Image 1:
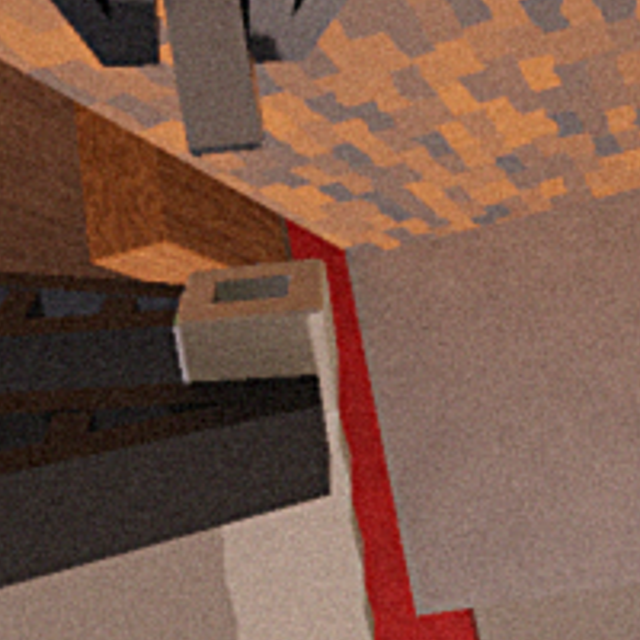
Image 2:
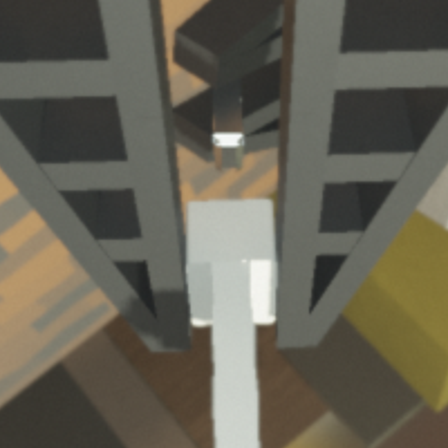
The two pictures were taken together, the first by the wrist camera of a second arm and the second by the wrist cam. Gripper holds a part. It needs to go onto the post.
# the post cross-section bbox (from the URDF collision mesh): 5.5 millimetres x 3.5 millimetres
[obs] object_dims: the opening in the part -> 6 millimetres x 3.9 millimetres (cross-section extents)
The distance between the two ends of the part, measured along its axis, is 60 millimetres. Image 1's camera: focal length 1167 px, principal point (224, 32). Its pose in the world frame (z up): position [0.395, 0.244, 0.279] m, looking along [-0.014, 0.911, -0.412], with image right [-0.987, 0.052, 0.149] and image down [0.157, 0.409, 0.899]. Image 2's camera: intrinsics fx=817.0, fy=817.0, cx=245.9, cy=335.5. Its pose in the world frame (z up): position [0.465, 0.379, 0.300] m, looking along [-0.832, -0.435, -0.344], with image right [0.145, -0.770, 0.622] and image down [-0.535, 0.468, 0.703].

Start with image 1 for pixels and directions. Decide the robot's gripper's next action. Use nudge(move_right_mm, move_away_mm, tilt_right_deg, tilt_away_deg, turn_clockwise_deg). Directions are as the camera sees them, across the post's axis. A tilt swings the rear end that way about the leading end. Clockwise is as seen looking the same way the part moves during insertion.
nudge(0.0, -0.1, 0, 0, 0)
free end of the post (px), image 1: (228, 148)
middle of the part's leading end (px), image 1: (251, 288)
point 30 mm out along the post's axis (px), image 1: (283, 496)
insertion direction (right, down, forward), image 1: [-0.15, -0.96, -0.22]
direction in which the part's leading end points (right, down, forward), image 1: [-0.15, -0.96, -0.22]
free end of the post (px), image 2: (229, 156)
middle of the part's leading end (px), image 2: (230, 232)
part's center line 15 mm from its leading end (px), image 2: (234, 346)
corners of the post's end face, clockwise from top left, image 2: (214, 140), (242, 140), (242, 172), (216, 172)
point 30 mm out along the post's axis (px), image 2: (236, 374)
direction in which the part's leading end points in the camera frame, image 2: [-0.04, -0.84, 0.53]
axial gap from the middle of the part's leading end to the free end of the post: 11.6 mm
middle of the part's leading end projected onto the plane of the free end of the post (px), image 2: (228, 157)
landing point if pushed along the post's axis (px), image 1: (228, 148)
